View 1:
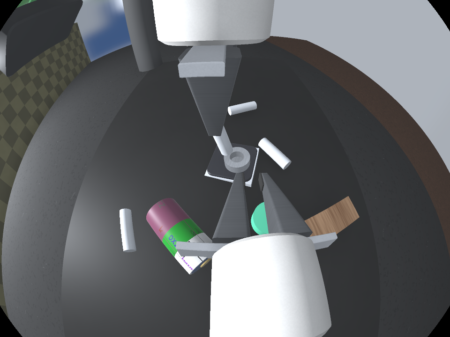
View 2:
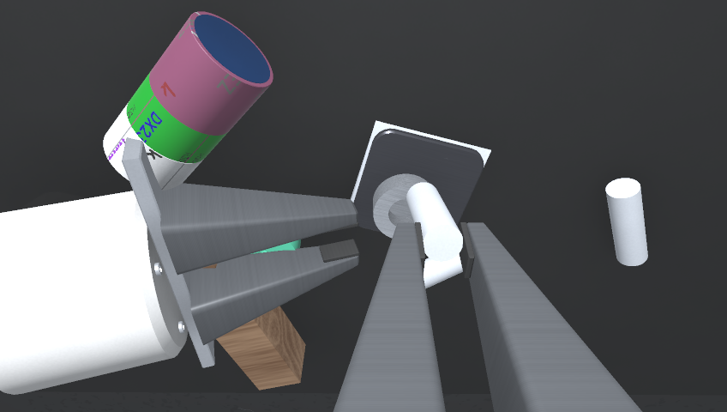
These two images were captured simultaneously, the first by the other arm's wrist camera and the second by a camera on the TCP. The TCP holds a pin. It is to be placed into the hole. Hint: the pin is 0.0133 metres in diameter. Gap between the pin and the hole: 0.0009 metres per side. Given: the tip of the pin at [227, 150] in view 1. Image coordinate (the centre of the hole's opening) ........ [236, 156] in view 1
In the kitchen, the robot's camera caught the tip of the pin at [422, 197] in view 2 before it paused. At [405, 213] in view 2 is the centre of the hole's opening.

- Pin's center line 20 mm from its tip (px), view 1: [221, 137]
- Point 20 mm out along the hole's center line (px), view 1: [235, 143]
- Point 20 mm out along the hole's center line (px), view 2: [410, 241]
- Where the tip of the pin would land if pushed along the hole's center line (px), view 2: [421, 193]
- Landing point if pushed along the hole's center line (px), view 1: [227, 152]
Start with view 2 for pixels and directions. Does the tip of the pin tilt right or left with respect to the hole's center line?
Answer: Left
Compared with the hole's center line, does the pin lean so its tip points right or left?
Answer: Left
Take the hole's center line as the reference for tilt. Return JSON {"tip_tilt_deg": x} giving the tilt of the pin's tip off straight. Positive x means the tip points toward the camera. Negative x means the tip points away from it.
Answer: {"tip_tilt_deg": -11}
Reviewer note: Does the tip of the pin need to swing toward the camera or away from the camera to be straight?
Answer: The tip needs to swing 11° toward the camera.
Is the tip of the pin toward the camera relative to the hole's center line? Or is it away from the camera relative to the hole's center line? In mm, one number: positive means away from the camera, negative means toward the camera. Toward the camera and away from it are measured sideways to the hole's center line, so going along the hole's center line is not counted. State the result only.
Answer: -8.7
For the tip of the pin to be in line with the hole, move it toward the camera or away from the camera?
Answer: Away
